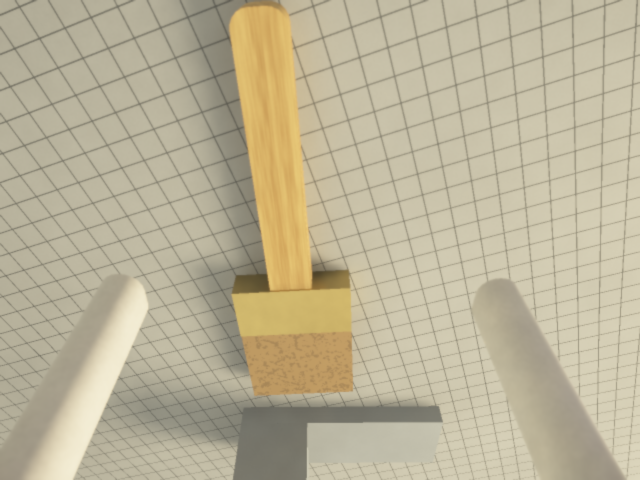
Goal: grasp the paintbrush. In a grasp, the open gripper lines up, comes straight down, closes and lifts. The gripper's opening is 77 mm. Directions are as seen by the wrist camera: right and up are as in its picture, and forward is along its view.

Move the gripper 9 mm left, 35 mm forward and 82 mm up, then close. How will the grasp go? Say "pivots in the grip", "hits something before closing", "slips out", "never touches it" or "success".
success

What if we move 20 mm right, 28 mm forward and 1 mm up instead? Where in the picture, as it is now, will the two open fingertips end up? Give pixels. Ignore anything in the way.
[249, 280] and [507, 282]

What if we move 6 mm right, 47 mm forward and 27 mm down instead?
[218, 358] and [444, 359]

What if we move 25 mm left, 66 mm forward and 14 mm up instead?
[149, 235] and [350, 238]
